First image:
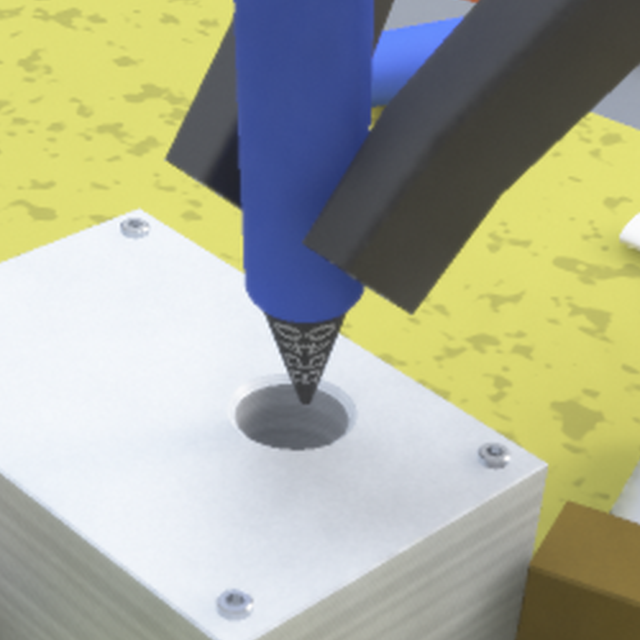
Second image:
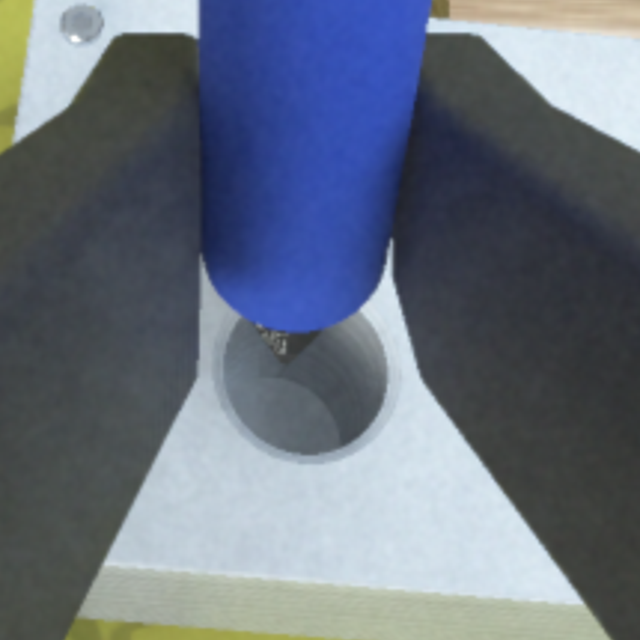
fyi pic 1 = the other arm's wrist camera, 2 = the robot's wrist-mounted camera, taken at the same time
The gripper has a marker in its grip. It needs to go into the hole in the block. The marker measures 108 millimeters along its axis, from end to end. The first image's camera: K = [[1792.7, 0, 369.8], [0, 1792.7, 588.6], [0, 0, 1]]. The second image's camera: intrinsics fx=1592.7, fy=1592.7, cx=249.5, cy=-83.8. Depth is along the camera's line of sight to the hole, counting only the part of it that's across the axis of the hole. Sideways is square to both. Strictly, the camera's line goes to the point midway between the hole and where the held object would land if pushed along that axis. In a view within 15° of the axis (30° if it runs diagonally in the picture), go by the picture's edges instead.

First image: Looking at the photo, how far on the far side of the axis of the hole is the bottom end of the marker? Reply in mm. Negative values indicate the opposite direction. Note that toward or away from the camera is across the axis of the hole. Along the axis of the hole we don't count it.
-1.6

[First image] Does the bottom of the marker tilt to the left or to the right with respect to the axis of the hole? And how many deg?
right, 3°

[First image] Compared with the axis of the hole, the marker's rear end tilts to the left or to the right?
left

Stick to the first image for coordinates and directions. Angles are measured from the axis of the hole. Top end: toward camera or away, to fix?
away
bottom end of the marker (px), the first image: (305, 400)
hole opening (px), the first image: (292, 410)
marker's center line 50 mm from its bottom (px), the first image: (304, 98)
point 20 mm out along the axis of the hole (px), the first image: (299, 289)
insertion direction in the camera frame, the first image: [-0.08, 0.75, 0.66]
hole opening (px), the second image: (307, 366)
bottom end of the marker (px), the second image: (285, 356)
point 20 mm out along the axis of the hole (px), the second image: (334, 303)
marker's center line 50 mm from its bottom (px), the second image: (309, 52)
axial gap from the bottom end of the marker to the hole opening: 3.0 mm
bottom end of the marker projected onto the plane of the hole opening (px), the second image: (282, 364)
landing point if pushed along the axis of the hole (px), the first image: (304, 418)
